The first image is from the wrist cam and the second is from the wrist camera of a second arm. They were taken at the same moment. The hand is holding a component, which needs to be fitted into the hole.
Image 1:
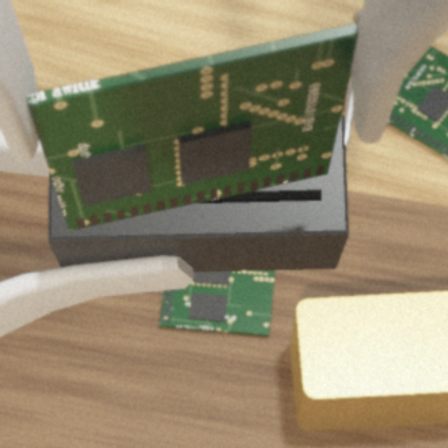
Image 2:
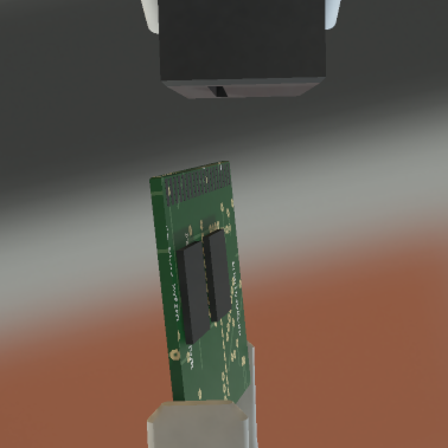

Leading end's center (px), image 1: x=197, y=198
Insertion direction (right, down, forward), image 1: [0.04, 0.16, 0.99]
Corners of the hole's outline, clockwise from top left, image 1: x=72, y=195, x=321, y=189, x=321, y=200, x=72, y=206
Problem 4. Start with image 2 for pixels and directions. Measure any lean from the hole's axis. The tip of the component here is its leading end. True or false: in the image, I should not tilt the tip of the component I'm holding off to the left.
True
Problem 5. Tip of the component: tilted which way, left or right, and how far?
4° to the left
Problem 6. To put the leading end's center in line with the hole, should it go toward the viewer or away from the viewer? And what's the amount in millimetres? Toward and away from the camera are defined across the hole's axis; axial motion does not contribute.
Toward, 0.5 mm
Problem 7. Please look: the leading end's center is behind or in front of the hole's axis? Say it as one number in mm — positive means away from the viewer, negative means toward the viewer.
0.5
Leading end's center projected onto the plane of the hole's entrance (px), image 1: x=198, y=221
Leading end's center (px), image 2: x=194, y=167
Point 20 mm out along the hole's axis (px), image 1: x=194, y=150
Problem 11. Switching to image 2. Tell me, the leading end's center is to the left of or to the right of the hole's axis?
Left
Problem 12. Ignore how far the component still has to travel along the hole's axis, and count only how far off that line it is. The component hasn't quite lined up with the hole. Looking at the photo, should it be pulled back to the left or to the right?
It should be pulled back to the right.
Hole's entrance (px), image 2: x=219, y=92
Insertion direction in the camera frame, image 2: [-0.02, -0.99, -0.12]
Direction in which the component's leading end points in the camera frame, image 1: [0.03, 0.23, 0.97]
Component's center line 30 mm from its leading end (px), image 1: x=194, y=99
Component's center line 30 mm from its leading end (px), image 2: x=214, y=366
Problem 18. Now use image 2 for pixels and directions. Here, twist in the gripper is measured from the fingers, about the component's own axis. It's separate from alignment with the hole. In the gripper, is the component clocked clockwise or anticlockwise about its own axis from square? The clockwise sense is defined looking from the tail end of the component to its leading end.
Anticlockwise
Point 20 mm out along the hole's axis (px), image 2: x=222, y=229
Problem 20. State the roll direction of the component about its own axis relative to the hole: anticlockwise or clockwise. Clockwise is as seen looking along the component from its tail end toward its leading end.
Anticlockwise
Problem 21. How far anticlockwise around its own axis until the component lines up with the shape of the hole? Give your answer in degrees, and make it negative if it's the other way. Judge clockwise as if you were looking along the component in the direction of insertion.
-12
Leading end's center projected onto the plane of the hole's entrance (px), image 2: x=192, y=93
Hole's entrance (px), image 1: x=196, y=198
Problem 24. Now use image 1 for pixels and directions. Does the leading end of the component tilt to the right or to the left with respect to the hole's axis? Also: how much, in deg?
0 degrees
